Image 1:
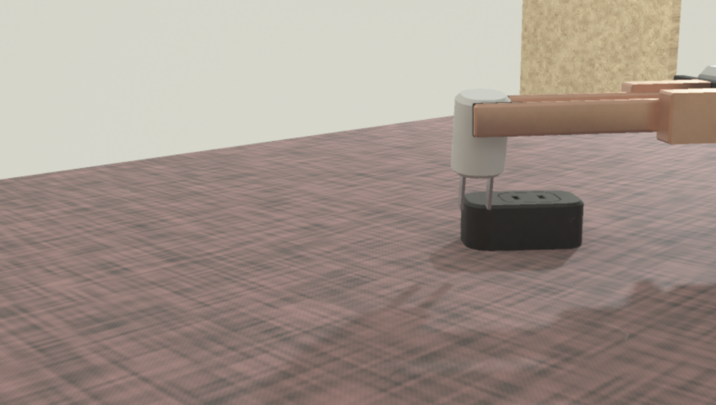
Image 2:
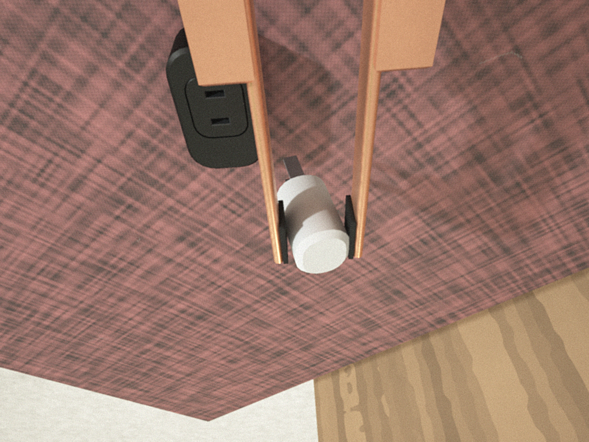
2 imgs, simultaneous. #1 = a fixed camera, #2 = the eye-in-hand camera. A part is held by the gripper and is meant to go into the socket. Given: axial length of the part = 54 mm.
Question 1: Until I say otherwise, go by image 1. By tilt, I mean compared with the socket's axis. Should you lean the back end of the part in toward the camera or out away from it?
away
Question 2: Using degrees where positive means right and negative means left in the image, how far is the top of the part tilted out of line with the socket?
3.4°
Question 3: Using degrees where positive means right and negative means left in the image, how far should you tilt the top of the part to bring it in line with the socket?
-3.4°
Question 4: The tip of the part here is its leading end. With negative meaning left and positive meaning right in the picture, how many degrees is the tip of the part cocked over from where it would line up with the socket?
-3.4°
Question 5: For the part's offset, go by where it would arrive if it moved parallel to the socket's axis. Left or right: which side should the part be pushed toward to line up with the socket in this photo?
right
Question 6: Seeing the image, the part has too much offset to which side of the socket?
The left
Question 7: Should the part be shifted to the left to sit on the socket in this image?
No
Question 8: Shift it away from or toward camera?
Away
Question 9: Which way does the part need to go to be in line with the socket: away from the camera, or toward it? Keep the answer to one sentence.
It needs to go away from the camera.
